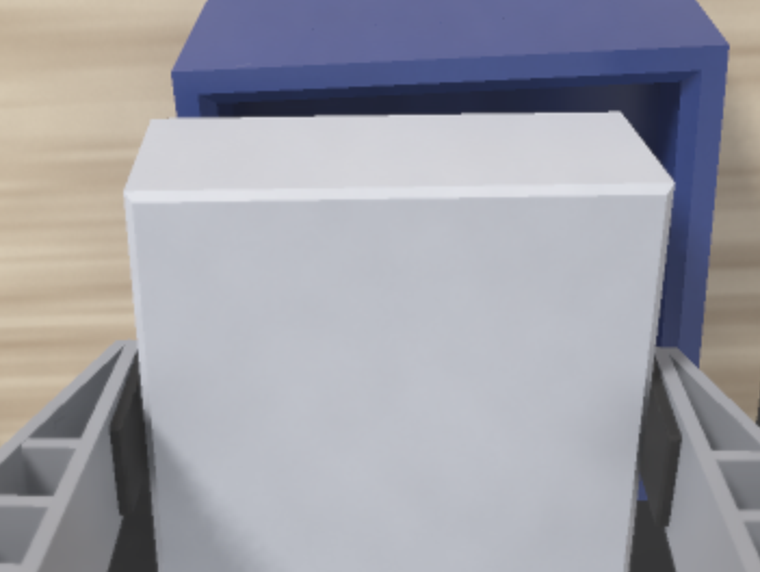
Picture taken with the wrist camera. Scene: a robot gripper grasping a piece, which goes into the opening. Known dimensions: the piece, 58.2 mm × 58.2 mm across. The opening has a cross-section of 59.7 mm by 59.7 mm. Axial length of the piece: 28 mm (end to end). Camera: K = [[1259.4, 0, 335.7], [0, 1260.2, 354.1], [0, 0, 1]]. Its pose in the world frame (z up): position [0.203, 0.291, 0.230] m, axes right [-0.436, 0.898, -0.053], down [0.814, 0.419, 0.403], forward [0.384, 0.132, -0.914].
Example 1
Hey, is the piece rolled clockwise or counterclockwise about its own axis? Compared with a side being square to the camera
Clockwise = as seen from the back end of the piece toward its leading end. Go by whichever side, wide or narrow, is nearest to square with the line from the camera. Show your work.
Across its leading end, its midline runs from (175, 327) to (592, 320)
Square to the camera, that would run from (178, 348) to (592, 298)
So it's rolled about 7° clockwise
=> Clockwise
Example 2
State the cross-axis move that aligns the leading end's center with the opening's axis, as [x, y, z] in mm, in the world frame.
[-3.8, 8.4, -0.1]
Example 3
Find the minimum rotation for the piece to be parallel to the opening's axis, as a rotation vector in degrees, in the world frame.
[2, 5, 0]
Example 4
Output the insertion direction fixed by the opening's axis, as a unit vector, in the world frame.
[-0.10, -0.06, -0.99]
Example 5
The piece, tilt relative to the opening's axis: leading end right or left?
Left
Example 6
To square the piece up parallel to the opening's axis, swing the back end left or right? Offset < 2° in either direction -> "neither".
Left
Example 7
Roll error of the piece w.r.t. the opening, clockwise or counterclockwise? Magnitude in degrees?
3° clockwise
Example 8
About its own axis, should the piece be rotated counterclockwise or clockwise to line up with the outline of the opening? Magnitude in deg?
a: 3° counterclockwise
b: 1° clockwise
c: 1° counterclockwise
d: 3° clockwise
a
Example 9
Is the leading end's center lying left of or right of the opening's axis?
Left
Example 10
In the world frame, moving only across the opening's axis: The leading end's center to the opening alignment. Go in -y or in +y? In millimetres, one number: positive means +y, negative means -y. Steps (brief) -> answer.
Move right ≈ 9.2 mm, along [-0.48, 0.88, 0.00]
Move away from the camera ≈ 0.7 mm, along [0.87, 0.47, -0.12]
y: 9.2 × 0.88 + 0.7 × 0.47 = 8.4 mm
=> 8.4
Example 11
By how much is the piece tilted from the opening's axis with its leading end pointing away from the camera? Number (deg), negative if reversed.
3
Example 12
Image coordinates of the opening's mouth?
(450, 304)
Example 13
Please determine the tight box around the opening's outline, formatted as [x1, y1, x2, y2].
[214, 86, 684, 482]
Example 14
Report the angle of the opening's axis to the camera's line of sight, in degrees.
28
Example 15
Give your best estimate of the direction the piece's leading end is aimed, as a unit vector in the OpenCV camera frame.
[-0.02, -0.46, 0.89]
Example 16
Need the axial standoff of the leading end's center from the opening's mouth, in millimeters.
6.4
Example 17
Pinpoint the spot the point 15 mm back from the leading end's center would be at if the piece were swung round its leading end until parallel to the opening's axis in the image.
(382, 381)
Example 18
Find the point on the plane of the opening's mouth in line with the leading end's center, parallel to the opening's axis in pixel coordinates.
(384, 301)
